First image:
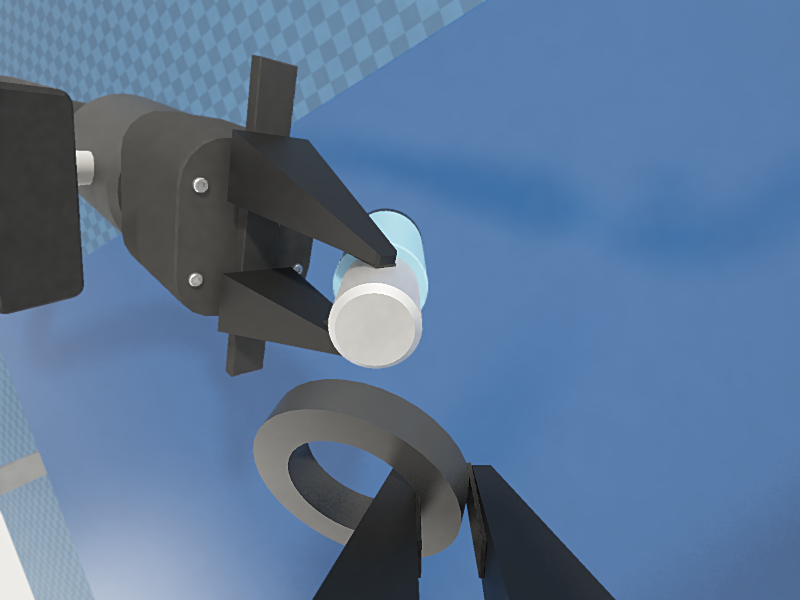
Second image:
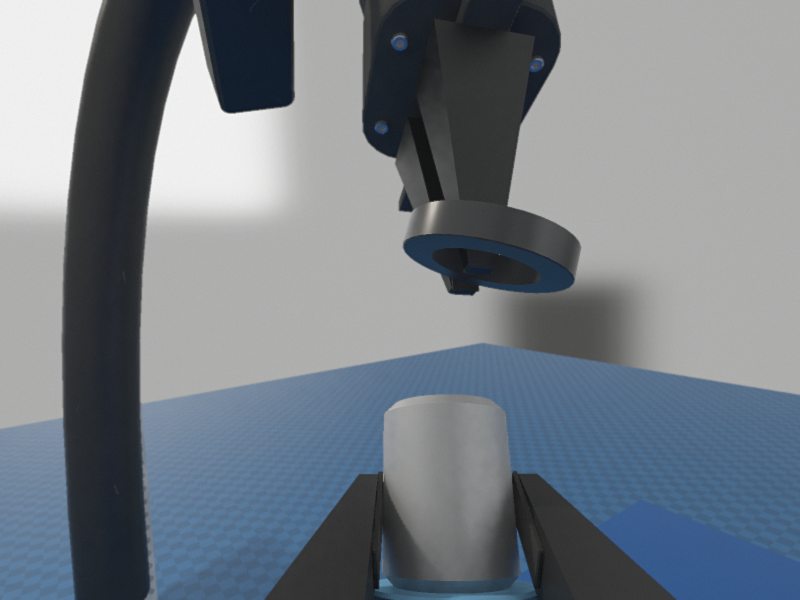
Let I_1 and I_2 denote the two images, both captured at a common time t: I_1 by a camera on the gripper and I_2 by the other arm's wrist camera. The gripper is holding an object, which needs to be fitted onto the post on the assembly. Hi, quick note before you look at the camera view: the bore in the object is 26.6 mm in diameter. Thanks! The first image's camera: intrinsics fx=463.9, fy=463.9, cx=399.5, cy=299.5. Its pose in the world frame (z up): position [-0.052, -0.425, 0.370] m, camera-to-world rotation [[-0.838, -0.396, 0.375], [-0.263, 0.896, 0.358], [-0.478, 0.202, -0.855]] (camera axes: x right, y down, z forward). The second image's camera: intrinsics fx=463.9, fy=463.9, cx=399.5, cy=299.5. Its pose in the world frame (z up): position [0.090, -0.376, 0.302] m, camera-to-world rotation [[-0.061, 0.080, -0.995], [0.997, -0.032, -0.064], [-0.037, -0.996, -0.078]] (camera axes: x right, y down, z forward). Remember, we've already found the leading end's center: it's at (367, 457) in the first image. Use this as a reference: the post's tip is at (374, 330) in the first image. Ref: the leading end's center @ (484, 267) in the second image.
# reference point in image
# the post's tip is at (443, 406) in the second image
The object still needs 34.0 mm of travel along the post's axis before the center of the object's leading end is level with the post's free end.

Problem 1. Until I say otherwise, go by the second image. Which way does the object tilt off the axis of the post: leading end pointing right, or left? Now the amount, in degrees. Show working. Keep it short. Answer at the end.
Leading end at (484, 267)
10 mm back along its center line: (493, 229)
If it were straight, that would be at (481, 232)
The difference has a component of 11.9 px right
At about 4.08 px/mm, that's 11.9 / 4.08 = 2.9 mm
Its rear end leans asin(2.9 / 10) = 17° that way, so its leading end points left
Final answer: Left, 17°

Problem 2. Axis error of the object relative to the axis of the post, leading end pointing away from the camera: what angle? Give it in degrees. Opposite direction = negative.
+13

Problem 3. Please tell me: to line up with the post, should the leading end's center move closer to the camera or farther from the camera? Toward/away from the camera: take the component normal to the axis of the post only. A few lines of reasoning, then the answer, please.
The second image: leading end at (484, 267), post at (443, 406)
The first image: leading end at (367, 457), post at (374, 330)
Let g be the gap along the axis, d the offset away from the second image's camera, and s the offset to the right in the second image
s ≈ 11.1 mm
In the second image it looks 32.5 mm out along the axis: 0.98 g - 0.2 d + 0.01 s = 32.5
In the first image it looks 1.8 mm across the axis (right is positive): 0.98 d - 0.21 s = 1.8
Solving: g = 33.9 mm, d = 4.2 mm
Final answer: Closer

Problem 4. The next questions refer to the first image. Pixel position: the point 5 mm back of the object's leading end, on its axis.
(357, 478)

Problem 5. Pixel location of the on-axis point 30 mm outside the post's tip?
(366, 395)

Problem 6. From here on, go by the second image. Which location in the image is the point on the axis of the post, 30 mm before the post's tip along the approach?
(438, 277)

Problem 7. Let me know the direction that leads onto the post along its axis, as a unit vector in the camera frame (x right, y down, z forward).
[0.00, 0.91, -0.42]

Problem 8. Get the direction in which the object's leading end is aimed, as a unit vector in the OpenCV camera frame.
[-0.25, 0.96, -0.15]

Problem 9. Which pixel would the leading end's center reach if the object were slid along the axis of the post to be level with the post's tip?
(497, 408)

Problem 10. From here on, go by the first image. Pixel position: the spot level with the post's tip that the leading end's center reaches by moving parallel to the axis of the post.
(376, 370)

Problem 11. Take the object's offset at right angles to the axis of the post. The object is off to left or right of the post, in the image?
Right

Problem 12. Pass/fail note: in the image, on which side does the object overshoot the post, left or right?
Right

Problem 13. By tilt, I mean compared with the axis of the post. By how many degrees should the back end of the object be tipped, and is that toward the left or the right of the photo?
16°, toward the right.

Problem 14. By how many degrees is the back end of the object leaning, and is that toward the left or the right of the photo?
16°, toward the left.
